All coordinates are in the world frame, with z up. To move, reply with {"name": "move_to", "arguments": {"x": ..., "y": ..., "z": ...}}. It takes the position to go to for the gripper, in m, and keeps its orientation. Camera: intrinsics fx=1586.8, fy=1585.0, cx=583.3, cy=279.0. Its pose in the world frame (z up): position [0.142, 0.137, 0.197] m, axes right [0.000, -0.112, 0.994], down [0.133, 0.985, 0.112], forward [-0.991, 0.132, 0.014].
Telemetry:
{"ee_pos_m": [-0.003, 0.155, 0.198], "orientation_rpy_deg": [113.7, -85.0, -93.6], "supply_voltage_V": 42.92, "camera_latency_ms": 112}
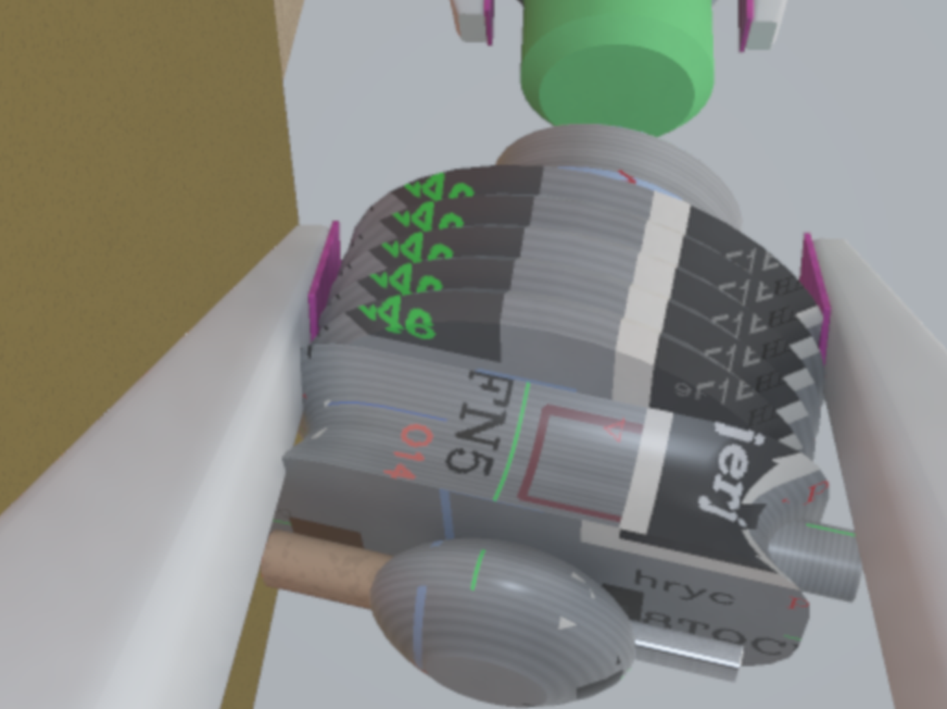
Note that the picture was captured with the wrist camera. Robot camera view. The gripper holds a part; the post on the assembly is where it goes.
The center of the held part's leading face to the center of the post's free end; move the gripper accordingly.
{"name": "move_to", "arguments": {"x": -0.013, "y": 0.145, "z": 0.197}}
